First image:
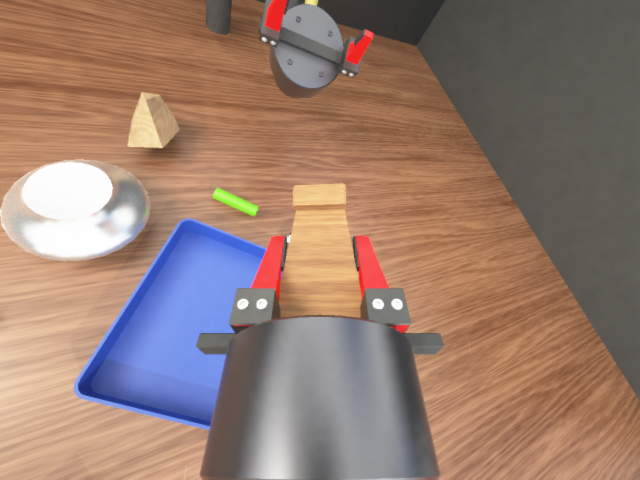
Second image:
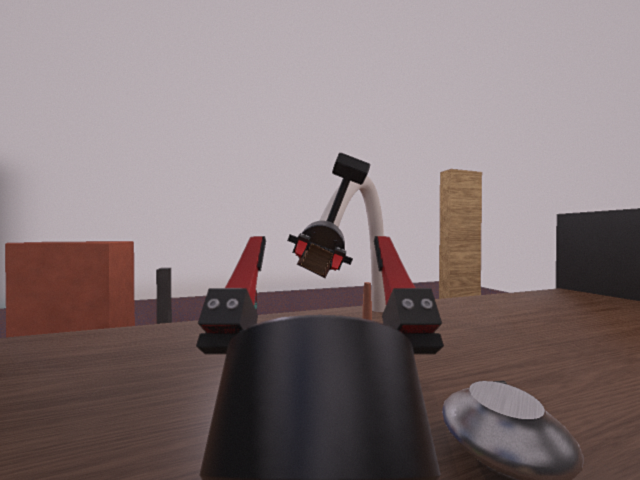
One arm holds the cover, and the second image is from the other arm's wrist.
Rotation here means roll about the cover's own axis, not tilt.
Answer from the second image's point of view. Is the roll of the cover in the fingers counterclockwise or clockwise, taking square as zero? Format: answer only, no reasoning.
Clockwise
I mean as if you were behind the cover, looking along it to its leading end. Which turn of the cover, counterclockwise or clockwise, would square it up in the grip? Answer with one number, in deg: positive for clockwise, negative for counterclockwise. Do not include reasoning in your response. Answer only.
5
